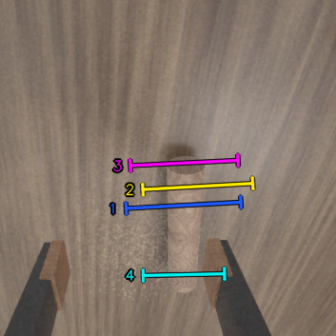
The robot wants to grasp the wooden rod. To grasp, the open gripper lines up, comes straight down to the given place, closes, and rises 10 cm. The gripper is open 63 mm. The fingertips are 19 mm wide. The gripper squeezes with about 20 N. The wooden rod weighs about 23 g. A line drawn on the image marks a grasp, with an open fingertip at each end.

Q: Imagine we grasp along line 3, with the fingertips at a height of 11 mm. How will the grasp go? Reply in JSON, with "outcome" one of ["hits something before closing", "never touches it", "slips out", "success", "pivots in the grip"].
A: {"outcome": "success"}
